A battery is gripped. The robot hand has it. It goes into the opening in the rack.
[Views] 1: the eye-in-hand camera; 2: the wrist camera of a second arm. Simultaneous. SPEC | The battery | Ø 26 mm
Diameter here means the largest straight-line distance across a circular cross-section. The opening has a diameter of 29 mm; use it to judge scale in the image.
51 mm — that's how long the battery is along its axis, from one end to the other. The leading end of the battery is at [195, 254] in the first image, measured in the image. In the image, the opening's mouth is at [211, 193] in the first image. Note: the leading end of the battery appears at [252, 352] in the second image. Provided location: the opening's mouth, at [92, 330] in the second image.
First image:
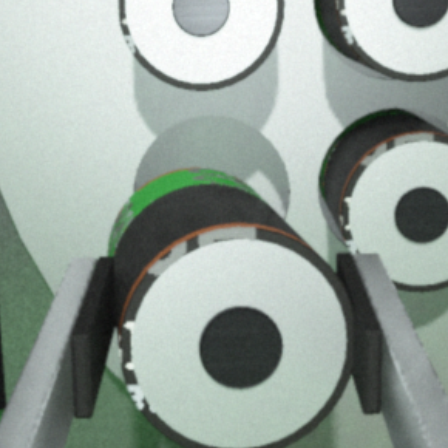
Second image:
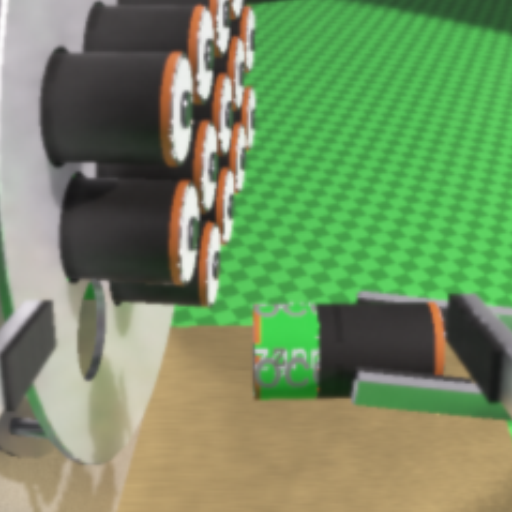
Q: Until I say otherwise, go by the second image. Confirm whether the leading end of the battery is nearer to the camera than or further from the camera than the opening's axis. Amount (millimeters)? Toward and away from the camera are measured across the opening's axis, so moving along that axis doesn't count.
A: 0.4 mm nearer
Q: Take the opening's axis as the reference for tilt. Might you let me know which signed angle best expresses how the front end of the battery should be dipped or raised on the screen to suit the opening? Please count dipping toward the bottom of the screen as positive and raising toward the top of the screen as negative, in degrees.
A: -5°
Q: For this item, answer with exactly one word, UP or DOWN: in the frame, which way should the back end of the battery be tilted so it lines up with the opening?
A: DOWN
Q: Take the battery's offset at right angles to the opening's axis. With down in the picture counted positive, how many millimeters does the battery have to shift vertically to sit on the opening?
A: -2.8 mm
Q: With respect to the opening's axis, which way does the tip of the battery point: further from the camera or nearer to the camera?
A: nearer
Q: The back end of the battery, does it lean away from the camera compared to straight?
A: Yes
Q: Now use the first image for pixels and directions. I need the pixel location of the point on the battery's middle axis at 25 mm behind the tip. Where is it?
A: [214, 292]
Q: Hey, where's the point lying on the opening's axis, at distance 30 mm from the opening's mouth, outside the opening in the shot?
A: [210, 223]
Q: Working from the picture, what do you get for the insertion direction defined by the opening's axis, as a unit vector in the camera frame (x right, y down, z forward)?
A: [0.01, -0.20, 0.98]
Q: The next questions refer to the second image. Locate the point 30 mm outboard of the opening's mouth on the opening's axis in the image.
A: [198, 337]
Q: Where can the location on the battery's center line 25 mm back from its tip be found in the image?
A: [345, 350]
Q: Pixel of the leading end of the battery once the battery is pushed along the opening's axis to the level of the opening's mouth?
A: [91, 340]
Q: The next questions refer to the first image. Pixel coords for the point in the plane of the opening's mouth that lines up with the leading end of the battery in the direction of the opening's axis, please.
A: [200, 203]
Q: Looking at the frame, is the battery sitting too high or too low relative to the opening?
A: Too low
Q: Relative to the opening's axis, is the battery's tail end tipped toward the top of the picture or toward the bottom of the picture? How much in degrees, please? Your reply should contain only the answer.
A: 0 degrees
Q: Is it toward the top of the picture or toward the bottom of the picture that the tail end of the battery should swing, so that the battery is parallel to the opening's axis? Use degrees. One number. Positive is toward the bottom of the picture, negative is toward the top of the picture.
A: 0
